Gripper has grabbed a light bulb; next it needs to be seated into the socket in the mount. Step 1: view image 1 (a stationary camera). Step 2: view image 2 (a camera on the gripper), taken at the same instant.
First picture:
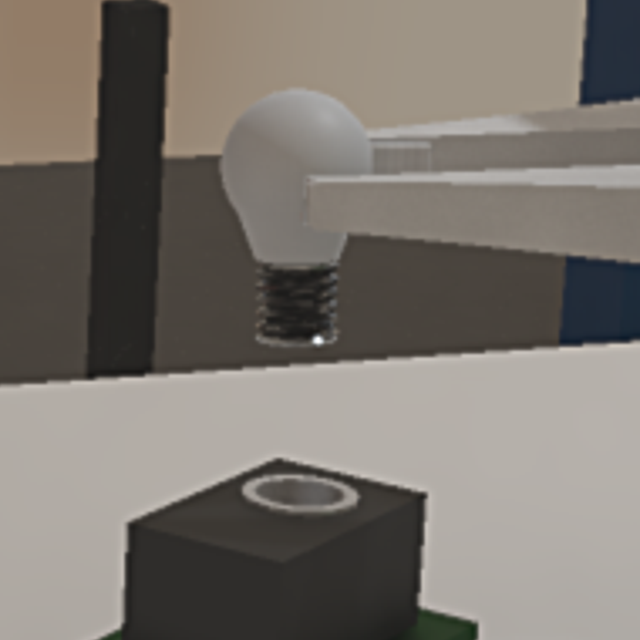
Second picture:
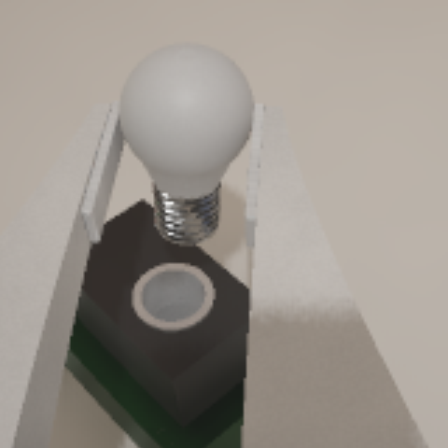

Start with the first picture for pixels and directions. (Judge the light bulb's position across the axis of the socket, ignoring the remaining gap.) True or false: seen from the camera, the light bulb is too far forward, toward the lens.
False

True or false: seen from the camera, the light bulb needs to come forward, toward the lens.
True

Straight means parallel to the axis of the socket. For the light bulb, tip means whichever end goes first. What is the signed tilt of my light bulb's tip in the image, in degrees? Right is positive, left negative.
3.4°

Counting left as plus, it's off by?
2 mm

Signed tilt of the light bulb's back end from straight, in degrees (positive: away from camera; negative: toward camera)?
+3.6°

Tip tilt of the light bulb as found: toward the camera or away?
As found, the tip is tilted 3.6° toward the camera.

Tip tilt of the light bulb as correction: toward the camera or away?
As correction, the tip should be tilted 3.6° away from the camera.
